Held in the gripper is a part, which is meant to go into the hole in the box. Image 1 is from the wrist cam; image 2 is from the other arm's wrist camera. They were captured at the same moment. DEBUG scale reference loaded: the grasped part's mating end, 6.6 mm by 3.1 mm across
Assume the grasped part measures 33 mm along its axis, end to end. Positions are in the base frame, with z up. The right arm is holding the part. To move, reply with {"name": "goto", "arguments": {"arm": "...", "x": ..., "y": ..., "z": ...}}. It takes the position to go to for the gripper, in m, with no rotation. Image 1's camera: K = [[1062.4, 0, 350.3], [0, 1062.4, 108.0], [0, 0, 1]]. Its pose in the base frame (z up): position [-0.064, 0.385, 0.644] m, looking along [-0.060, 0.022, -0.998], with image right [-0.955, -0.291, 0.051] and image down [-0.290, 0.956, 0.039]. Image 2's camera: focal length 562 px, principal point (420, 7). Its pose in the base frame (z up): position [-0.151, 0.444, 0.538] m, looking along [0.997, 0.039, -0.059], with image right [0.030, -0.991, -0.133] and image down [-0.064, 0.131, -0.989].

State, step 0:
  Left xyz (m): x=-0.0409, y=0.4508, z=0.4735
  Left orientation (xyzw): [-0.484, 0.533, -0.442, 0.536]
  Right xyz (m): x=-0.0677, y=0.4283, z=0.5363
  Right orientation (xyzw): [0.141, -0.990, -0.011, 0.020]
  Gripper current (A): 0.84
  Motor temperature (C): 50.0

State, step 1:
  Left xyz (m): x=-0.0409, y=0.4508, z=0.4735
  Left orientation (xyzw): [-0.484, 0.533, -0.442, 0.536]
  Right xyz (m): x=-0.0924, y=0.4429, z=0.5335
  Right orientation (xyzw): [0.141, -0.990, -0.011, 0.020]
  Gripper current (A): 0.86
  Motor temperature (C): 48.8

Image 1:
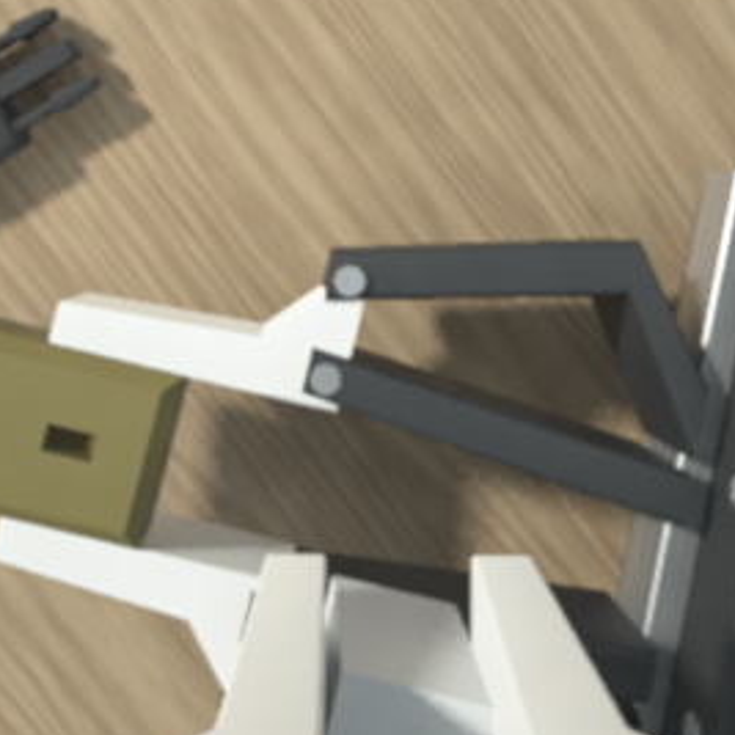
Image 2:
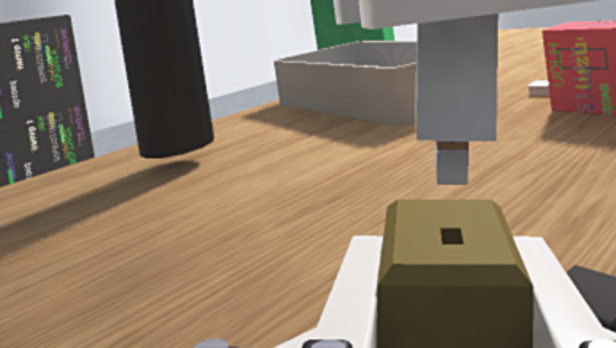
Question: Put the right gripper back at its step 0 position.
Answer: {"name": "goto", "arguments": {"arm": "right", "x": -0.0677, "y": 0.4283, "z": 0.5363}}
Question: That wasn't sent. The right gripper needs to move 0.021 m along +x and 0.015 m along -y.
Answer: {"name": "goto", "arguments": {"arm": "right", "x": -0.0714, "y": 0.4279, "z": 0.5335}}
